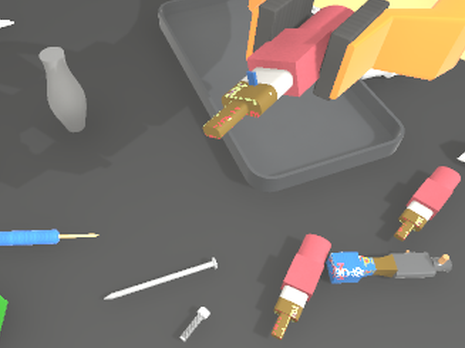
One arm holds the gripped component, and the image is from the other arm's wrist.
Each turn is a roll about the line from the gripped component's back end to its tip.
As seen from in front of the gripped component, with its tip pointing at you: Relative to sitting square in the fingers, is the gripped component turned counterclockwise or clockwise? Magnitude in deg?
20° counterclockwise

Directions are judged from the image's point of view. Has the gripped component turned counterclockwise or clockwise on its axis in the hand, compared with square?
counterclockwise
